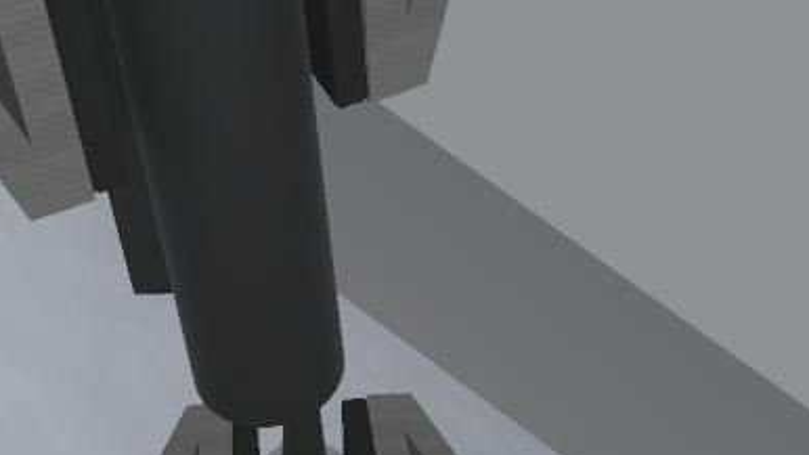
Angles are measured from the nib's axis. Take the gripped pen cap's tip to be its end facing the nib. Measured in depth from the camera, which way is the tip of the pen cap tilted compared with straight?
Away from the camera
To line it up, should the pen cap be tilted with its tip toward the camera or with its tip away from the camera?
Tilt it 9° with its tip toward the camera.
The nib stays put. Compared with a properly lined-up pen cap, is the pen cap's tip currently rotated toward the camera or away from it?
The tip is rotated 9° away from the camera.
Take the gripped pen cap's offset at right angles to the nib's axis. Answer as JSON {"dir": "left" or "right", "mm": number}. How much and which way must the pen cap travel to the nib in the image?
{"dir": "right", "mm": 2.1}
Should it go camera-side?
No.
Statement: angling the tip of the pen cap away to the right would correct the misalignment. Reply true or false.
false
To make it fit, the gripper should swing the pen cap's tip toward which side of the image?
Left
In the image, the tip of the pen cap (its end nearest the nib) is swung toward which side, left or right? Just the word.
right
